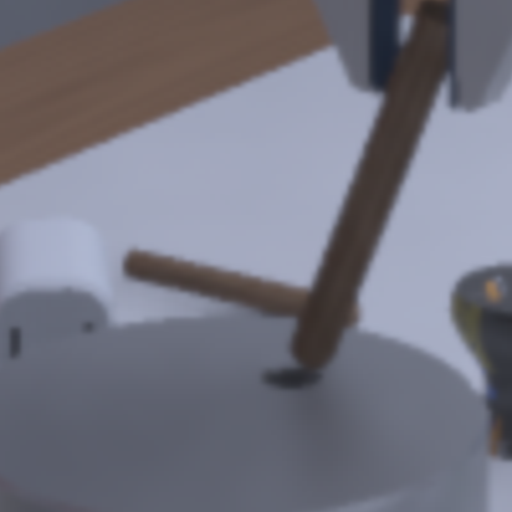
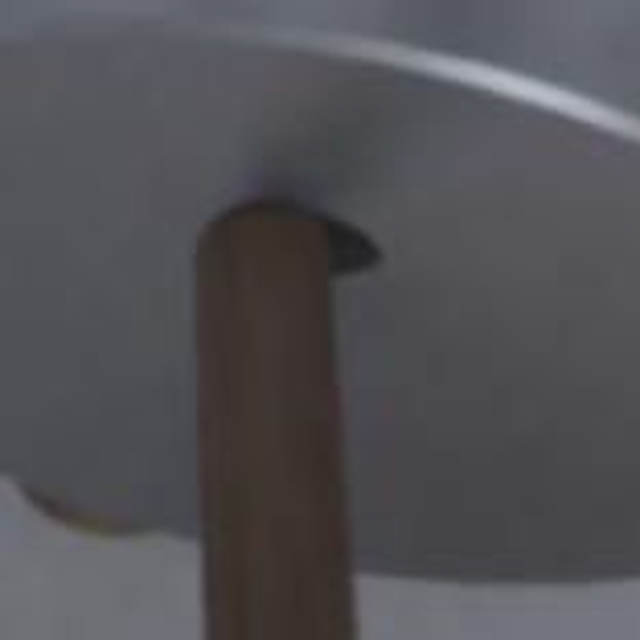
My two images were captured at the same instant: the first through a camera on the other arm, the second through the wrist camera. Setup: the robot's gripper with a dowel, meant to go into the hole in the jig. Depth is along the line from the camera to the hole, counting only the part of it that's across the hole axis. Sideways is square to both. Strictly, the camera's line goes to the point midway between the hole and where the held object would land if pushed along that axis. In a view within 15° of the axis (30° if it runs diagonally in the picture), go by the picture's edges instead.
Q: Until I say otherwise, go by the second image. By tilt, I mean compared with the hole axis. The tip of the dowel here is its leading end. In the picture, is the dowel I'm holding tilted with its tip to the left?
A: Yes

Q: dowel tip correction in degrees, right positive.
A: 19.1

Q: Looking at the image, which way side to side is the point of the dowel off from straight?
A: Left

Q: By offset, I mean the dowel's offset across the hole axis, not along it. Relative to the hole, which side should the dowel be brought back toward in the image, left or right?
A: Right

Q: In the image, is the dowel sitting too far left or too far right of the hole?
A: Left

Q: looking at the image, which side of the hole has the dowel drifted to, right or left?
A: left

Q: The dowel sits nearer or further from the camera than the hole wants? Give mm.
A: Nearer, 3 mm.

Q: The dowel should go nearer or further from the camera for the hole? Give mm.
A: Further, 3 mm.
